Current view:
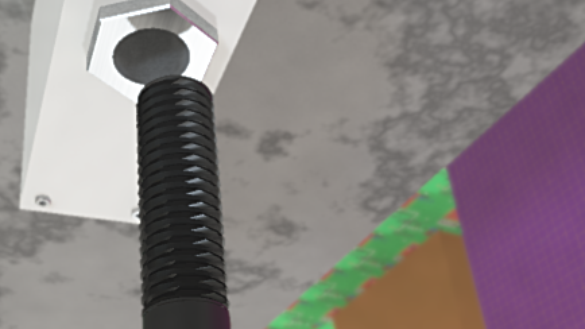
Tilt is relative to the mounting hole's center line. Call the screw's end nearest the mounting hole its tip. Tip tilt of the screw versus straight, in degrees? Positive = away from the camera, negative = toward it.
-2.6°

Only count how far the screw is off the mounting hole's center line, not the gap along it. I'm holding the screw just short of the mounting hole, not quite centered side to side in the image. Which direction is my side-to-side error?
Rightward.
